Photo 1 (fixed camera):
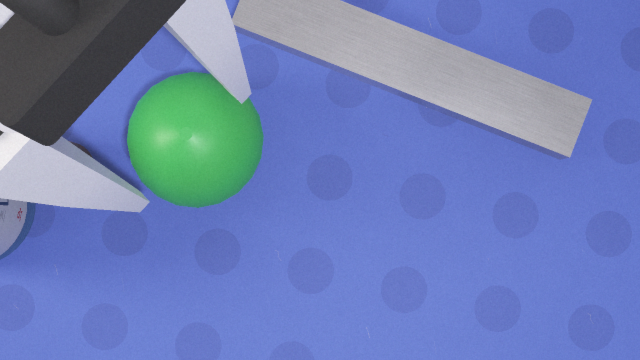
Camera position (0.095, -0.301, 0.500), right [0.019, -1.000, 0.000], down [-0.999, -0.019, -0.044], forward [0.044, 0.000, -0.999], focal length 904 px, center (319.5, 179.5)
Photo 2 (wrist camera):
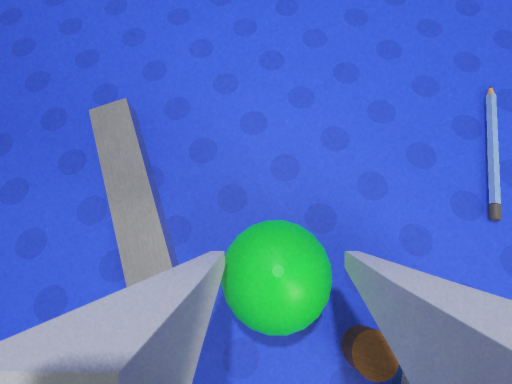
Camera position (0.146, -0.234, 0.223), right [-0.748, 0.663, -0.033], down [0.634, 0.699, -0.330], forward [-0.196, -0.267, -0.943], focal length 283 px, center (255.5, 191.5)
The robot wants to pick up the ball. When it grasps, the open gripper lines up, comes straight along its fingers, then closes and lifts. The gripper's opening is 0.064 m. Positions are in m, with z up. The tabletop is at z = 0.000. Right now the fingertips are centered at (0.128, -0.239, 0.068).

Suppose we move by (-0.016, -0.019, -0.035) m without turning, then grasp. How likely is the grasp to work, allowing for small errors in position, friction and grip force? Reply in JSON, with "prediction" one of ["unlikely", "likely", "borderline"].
{"prediction": "unlikely"}

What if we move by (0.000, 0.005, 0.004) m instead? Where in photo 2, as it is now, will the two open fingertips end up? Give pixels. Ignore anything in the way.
(229, 264) and (353, 265)

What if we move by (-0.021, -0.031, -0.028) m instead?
(225, 206) and (320, 206)

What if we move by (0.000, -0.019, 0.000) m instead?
(203, 232) and (318, 232)

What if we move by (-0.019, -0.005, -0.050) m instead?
(250, 243) and (339, 243)

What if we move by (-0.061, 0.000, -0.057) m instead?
(295, 213) and (379, 212)

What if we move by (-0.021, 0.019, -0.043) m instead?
(274, 265) and (370, 266)

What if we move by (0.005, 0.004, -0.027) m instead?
(229, 273) and (333, 274)
